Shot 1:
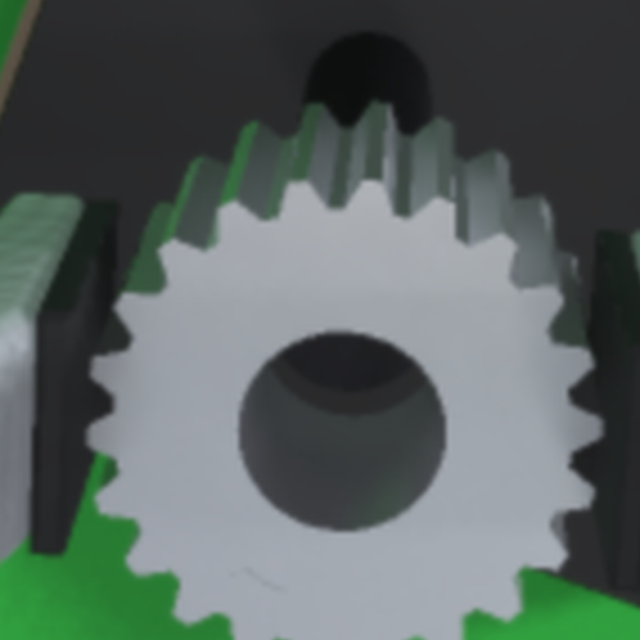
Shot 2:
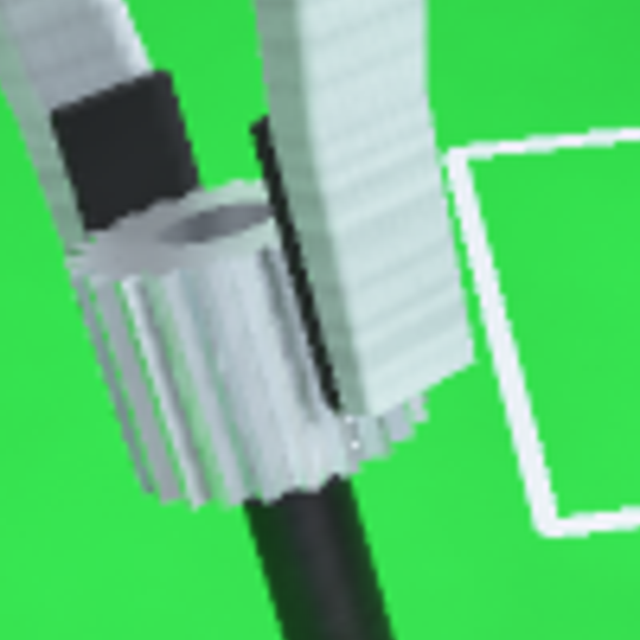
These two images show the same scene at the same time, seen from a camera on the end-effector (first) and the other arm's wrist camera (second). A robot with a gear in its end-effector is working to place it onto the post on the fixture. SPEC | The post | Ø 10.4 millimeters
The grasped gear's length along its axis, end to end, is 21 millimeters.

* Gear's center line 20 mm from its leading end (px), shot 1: [342, 426]
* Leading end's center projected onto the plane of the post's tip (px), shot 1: [354, 309]
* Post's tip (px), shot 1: [350, 309]
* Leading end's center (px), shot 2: [283, 440]
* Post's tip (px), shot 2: [293, 479]
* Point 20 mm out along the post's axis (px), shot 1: [342, 404]
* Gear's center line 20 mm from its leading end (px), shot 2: [222, 232]
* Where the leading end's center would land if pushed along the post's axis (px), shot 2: [294, 480]

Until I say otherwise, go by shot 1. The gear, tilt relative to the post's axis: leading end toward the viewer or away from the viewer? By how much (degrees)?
0 degrees
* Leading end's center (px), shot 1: [353, 327]
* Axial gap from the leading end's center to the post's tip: 4.0 mm

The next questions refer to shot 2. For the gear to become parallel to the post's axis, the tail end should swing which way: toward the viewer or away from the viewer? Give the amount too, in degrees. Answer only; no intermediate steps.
0 degrees
